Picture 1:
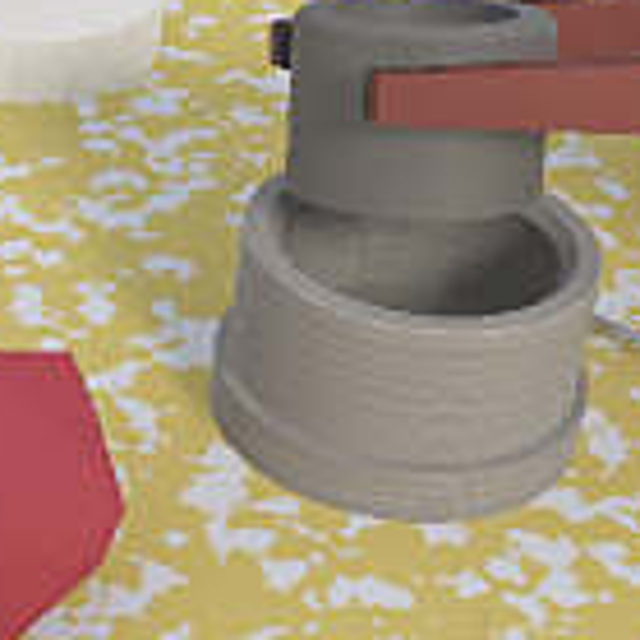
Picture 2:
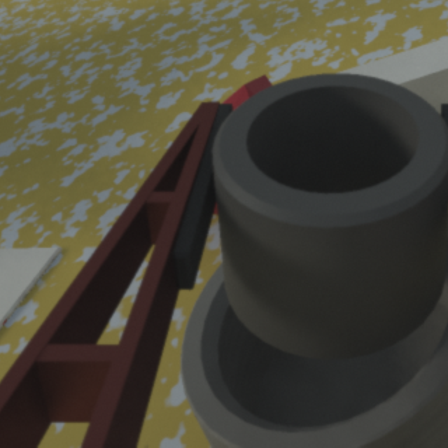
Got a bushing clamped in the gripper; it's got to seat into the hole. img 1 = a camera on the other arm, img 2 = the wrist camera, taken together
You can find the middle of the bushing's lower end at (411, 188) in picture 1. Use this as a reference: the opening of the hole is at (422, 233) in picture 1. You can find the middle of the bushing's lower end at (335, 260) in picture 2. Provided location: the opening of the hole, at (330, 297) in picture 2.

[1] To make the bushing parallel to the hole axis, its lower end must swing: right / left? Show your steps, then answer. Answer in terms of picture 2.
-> Lower end at (335, 260)
20 mm back along its center line: (333, 155)
If it were straight, that would be at (296, 158)
The difference has a component of 35.4 px right
At about 6.94 px/mm, that's 35.4 / 6.94 = 5.1 mm
Its upper end leans asin(5.1 / 20) = 15° that way, so its lower end points left
Final answer: right
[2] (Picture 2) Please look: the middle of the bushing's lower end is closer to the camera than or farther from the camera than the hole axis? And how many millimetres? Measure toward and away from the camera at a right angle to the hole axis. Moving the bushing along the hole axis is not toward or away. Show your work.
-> Picture 2: lower end at (335, 260), hole at (330, 297)
Picture 1: lower end at (411, 188), hole at (422, 233)
Let g be the gap along the axis, d the offset away from picture 2's camera, and s the offset to the right in picture 2
s ≈ 2.9 mm
In picture 2 it looks 4.4 mm out along the axis: 0.72 g + 0.69 d - 0.01 s = 4.4
In picture 1 it looks 5.7 mm out along the axis: 0.87 g - 0.33 d + 0.35 s = 5.7
Solving: g = 5.6 mm, d = 0.6 mm
Final answer: farther, 0.6 mm
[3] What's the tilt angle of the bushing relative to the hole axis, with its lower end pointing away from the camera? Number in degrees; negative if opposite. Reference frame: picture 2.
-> +6
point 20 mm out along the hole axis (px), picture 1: (446, 100)
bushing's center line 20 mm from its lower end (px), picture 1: (422, 40)
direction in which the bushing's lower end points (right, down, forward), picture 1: [0.00, 0.94, 0.34]
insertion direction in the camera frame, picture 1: [-0.04, 0.81, 0.58]
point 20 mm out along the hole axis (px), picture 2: (290, 199)
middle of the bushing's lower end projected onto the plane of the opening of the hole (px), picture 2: (345, 286)
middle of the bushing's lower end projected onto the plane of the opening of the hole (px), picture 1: (405, 224)
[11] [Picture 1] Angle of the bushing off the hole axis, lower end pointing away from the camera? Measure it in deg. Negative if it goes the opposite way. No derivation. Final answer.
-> -15
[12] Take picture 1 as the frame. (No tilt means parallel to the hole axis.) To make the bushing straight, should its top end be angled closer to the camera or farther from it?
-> It should be angled closer to the camera.
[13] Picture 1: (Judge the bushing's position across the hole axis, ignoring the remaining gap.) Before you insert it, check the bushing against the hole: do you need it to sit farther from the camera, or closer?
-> Closer
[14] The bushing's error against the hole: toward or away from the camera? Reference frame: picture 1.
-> Away
